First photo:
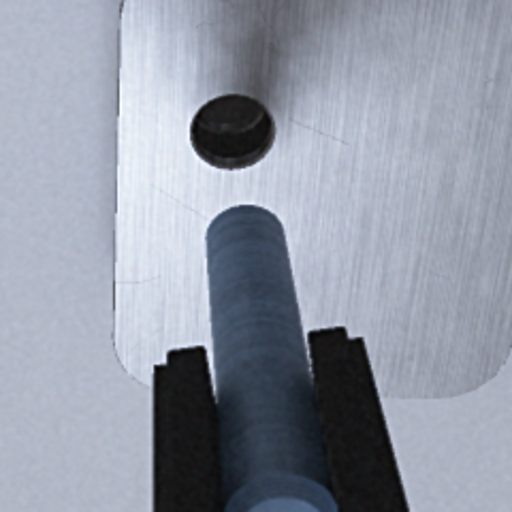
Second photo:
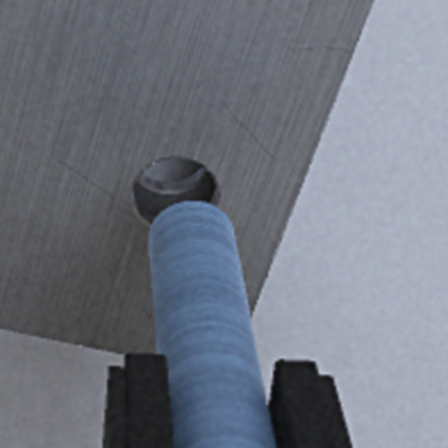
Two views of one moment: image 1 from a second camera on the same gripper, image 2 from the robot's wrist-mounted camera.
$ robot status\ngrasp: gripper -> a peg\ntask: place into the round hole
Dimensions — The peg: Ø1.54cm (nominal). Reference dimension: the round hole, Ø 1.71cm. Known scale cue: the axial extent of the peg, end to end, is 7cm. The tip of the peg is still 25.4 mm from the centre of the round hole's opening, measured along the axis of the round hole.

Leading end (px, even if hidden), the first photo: (244, 233)
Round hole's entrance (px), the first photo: (232, 132)
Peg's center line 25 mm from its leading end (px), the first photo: (254, 314)
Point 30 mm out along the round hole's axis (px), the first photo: (243, 210)
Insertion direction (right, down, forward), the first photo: [-0.01, -0.41, 0.91]
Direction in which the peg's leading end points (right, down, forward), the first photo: [-0.01, -0.40, 0.92]
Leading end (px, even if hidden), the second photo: (190, 231)
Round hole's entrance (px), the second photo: (175, 196)
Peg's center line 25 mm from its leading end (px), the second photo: (202, 319)
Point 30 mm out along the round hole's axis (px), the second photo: (185, 284)
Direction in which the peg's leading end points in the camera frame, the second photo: [-0.01, -0.41, 0.91]
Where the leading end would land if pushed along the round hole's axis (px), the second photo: (181, 160)
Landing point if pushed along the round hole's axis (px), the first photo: (235, 166)

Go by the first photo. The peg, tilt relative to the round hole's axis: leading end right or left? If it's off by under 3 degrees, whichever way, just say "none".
none

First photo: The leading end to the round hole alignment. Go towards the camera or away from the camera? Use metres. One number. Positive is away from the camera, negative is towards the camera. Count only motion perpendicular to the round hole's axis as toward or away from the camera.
-0.0083

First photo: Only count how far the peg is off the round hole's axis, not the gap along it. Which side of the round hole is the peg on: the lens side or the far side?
the far side
